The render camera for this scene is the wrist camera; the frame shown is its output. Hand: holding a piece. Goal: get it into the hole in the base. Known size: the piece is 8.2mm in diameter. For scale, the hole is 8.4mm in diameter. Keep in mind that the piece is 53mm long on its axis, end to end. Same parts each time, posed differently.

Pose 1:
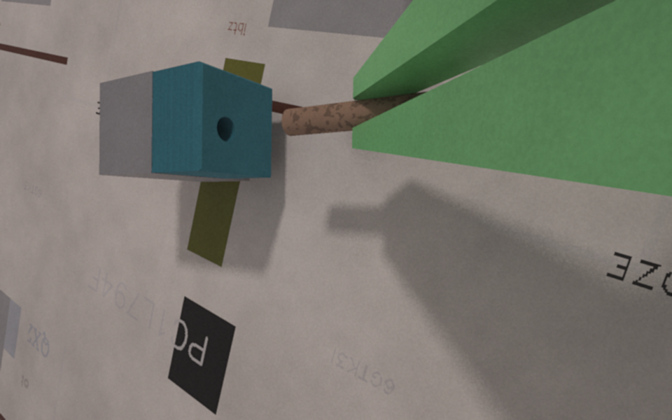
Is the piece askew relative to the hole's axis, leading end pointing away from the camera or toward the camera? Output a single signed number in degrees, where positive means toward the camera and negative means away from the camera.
0
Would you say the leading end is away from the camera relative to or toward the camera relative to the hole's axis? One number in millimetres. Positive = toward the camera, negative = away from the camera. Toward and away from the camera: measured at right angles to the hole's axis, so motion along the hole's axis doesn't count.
0.0
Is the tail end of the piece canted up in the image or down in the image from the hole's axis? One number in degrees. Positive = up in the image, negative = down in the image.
0
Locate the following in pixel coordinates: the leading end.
(289, 122)
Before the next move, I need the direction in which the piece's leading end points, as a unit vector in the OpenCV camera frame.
[-0.86, -0.02, 0.51]

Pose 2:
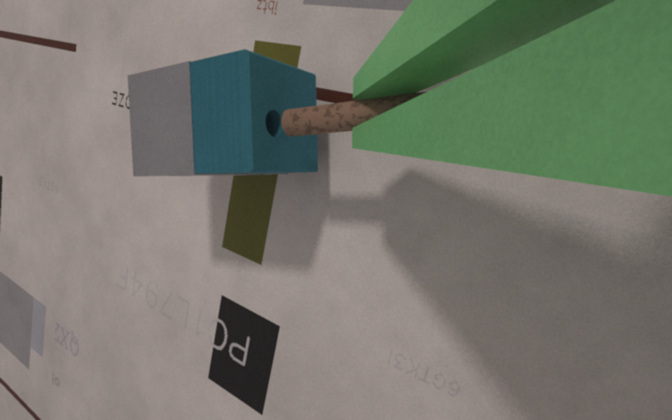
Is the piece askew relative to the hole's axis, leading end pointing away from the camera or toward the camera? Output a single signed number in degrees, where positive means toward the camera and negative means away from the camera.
0
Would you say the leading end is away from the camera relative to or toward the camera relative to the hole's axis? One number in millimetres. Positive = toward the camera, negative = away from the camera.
-1.4
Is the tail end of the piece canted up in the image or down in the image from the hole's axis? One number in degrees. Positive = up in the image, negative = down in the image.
0
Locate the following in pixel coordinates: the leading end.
(289, 123)
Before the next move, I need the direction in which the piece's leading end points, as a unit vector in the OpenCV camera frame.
[-0.86, -0.02, 0.51]

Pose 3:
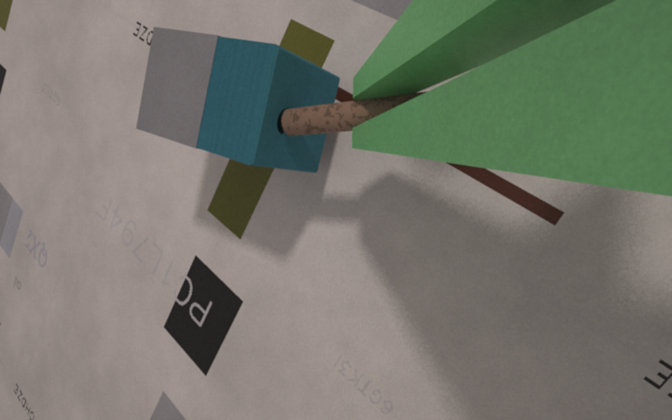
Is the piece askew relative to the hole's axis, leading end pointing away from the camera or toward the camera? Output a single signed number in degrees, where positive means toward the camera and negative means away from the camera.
0
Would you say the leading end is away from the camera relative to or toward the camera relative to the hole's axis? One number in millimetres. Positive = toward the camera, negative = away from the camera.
0.0
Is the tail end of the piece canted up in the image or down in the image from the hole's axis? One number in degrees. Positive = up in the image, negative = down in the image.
16
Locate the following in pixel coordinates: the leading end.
(289, 122)
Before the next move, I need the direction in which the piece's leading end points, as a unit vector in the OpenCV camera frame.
[-0.86, -0.02, 0.51]

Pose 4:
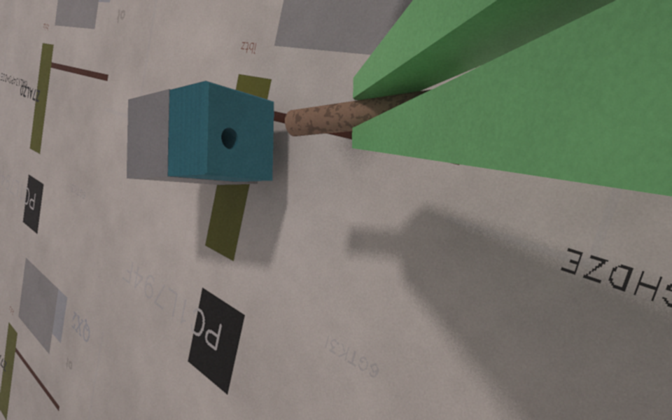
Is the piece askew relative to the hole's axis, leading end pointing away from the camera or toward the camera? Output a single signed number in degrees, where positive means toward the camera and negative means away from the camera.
0
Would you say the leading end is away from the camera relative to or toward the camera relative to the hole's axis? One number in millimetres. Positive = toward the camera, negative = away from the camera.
10.2
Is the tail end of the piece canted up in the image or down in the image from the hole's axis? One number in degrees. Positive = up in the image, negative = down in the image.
0
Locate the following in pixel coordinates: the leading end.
(293, 123)
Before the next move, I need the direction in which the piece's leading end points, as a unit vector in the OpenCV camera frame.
[-0.81, -0.03, 0.58]

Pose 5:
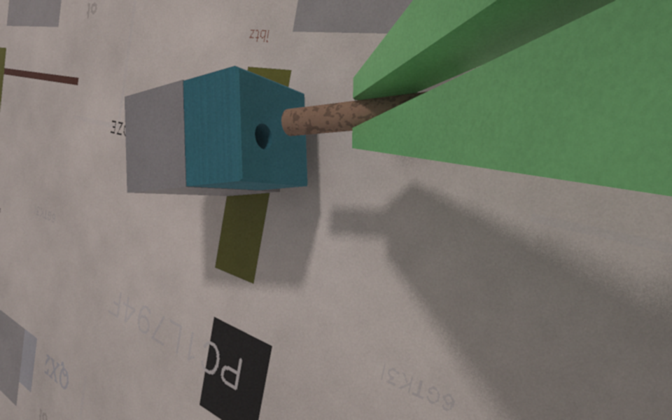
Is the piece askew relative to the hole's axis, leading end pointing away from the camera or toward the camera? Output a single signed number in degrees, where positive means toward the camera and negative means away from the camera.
-1
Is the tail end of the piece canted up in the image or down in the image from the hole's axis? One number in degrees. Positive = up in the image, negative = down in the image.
-3
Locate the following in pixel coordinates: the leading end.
(289, 122)
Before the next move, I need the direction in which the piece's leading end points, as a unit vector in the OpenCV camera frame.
[-0.86, -0.02, 0.51]
